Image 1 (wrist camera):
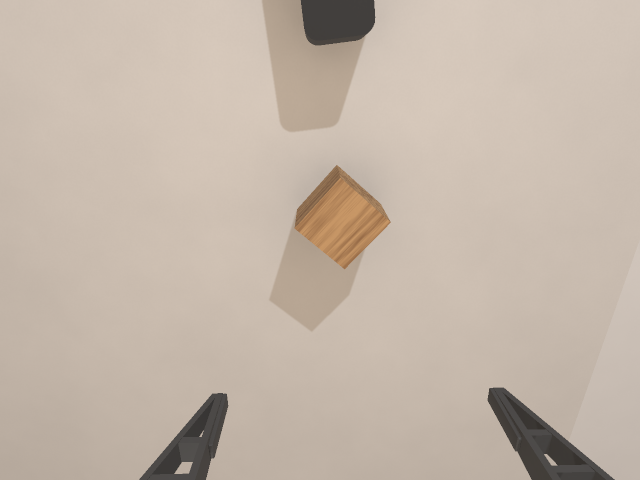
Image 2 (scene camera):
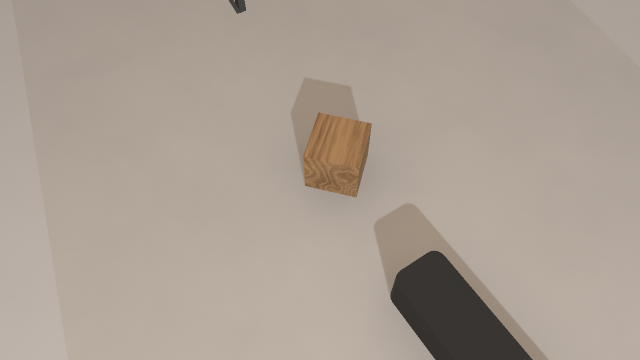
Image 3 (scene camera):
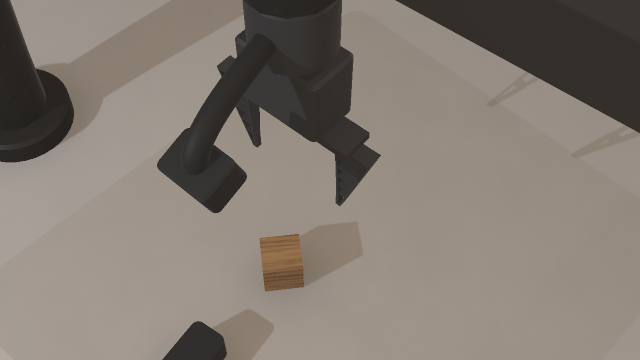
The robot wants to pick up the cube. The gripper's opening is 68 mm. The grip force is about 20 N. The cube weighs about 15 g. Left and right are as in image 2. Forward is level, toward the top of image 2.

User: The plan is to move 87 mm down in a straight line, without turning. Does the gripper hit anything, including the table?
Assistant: No.
